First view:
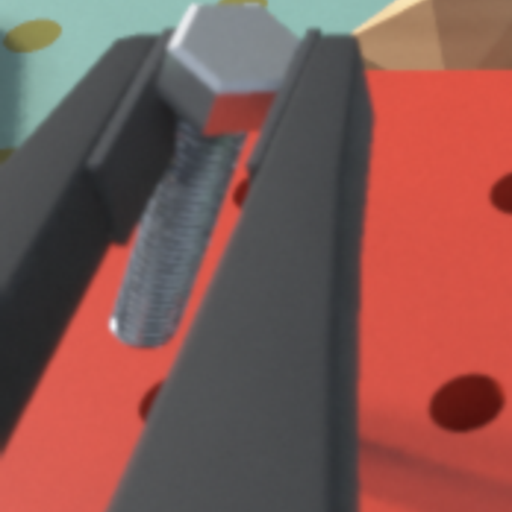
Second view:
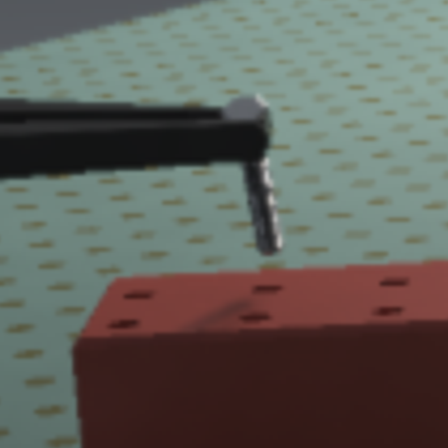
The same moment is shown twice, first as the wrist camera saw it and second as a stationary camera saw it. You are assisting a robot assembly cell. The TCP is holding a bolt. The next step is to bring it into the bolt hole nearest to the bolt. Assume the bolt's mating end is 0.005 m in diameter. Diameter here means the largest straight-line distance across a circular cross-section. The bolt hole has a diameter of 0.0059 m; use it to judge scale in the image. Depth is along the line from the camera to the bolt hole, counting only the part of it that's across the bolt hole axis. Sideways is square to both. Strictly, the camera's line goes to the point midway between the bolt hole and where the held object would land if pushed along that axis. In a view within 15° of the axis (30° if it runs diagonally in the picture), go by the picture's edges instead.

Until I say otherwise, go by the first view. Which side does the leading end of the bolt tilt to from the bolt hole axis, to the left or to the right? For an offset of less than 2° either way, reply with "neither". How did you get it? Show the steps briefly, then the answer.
Leading end at (144, 324)
30 mm back along its center line: (235, 57)
If it were straight, that would be at (33, 11)
The difference has a component of 172.7 px to the right
At about 16.4 px/mm, that's 172.7 / 16.4 = 10.5 mm
Its upper end leans asin(10.5 / 30) = 20° that way, so its leading end points to the left
Final answer: Left
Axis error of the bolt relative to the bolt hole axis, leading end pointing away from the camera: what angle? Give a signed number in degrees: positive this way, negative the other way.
16
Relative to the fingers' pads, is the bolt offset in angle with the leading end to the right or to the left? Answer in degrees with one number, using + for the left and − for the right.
26
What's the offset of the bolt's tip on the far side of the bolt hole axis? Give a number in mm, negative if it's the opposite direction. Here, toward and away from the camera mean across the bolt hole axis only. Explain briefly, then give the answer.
The first view: leading end at (144, 324), bolt hole at (178, 401)
The second view: leading end at (270, 247), bolt hole at (267, 288)
Let g be the gap along the axis, d the offset away from the first view's camera, and s the offset to the right in the first view
s ≈ -0.5 mm
In the first view it looks 6.3 mm out along the axis: 0.7 g + 0.71 d = 6.3
In the second view it looks 1.2 mm across the axis (right is positive): 0.91 d + 0.42 s = 1.2
Solving: g = 7.4 mm, d = 1.5 mm
Final answer: 1.5
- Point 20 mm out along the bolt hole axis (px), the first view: (112, 213)
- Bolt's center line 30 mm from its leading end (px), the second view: (245, 115)
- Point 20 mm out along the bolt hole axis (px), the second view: (258, 181)
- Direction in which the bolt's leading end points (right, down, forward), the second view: [0.06, 0.72, 0.69]
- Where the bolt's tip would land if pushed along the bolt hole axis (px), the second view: (273, 287)
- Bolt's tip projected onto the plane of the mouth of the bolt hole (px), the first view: (167, 389)
